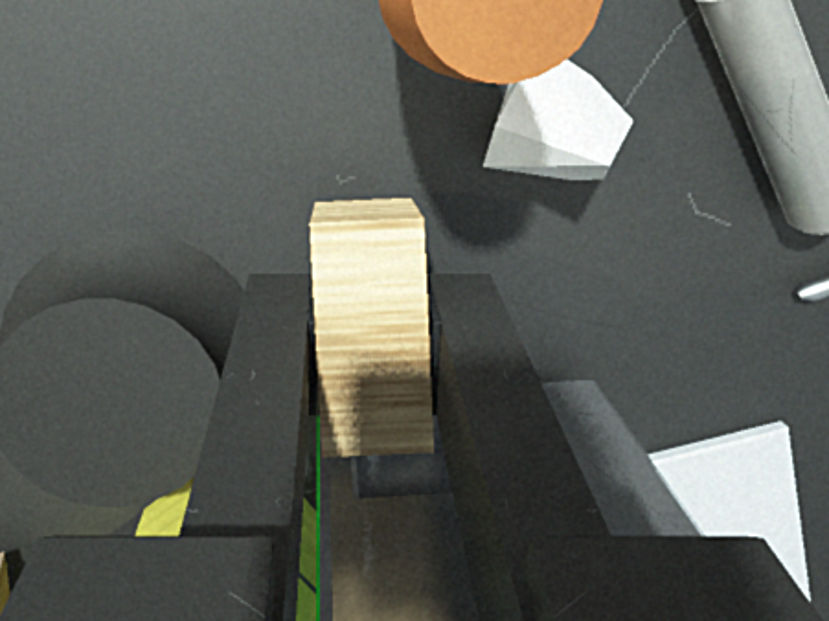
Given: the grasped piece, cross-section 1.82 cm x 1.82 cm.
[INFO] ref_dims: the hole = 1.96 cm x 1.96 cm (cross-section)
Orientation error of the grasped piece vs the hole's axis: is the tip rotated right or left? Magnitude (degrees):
1° right

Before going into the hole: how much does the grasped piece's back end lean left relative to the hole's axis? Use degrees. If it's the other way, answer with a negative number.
1

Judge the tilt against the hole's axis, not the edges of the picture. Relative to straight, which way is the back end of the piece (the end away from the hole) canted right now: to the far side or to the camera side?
Far side

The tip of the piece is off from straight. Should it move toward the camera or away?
away

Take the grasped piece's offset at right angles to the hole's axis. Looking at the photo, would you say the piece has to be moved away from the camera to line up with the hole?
Yes

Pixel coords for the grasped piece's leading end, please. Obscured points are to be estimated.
(375, 423)

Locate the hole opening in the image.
(407, 448)

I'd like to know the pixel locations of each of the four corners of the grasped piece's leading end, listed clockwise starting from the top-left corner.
(325, 399), (419, 395), (433, 452), (322, 457)

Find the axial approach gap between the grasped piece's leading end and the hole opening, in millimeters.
10

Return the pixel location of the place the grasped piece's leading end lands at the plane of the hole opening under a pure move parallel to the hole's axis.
(376, 471)

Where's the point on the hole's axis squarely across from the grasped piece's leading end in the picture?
(406, 402)
